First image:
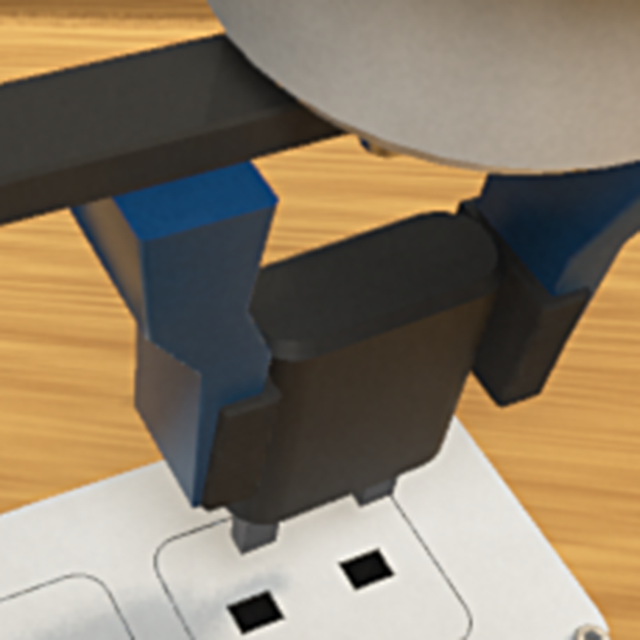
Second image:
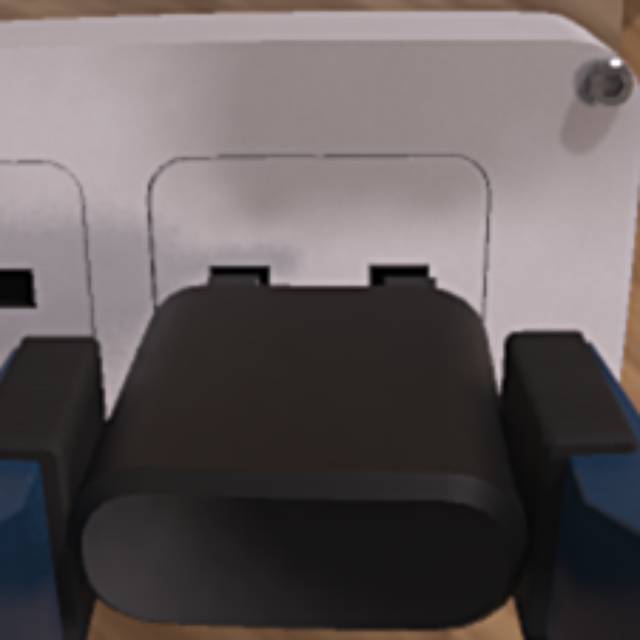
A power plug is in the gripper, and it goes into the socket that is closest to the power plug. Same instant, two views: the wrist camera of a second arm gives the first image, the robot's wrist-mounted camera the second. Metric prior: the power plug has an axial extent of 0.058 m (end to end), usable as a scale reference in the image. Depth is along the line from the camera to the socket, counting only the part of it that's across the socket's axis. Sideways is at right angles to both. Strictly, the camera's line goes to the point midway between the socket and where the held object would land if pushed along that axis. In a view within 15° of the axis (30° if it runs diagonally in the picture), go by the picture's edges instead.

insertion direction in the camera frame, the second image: [0.02, -0.36, 0.93]
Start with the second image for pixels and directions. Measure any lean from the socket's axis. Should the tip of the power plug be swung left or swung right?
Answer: It should be swung left.
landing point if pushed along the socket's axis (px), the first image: [296, 564]
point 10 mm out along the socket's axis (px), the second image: [321, 315]
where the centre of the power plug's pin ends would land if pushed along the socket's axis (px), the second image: [320, 247]
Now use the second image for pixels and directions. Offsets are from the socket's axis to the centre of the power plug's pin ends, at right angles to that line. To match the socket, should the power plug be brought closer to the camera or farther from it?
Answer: Farther
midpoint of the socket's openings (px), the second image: [319, 285]
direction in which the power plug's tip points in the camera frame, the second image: [0.08, -0.36, 0.93]
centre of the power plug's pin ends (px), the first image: [312, 516]
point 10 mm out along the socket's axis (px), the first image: [323, 559]
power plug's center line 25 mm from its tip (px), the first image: [334, 426]
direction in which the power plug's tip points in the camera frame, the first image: [-0.03, 0.56, 0.83]
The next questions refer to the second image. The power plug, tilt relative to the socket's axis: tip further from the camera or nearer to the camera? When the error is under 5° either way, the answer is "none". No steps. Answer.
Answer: none
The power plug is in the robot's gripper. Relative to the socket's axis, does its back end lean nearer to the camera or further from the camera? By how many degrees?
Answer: 0°
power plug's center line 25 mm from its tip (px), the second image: [313, 381]
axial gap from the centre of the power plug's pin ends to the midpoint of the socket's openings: 14.8 mm
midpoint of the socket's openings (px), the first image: [312, 590]
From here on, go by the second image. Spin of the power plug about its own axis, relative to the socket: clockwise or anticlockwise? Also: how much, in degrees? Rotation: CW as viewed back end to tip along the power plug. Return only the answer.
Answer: 0°
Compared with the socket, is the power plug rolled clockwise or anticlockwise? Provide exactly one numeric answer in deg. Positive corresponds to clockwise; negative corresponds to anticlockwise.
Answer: 0
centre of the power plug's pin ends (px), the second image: [322, 289]
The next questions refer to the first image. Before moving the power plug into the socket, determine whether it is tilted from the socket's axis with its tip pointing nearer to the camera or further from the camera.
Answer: further
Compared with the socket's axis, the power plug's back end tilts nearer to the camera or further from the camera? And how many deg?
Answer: 2° nearer
